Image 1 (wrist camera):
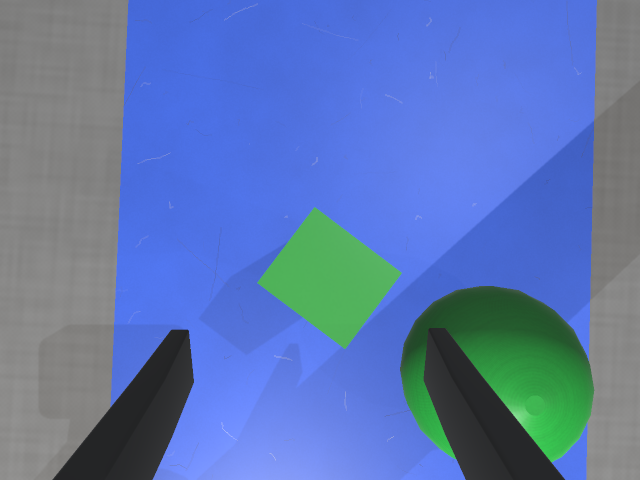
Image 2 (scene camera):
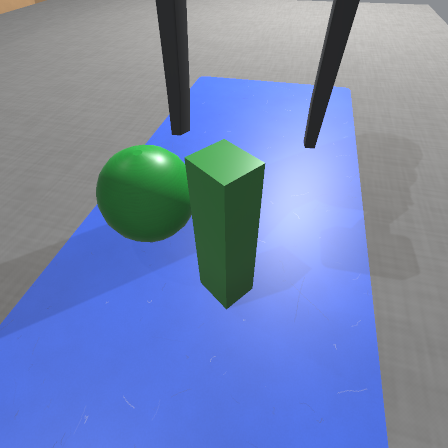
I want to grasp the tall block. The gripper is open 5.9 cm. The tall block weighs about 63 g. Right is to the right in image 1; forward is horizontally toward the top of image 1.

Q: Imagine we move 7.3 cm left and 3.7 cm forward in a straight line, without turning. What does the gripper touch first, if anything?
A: The tall block
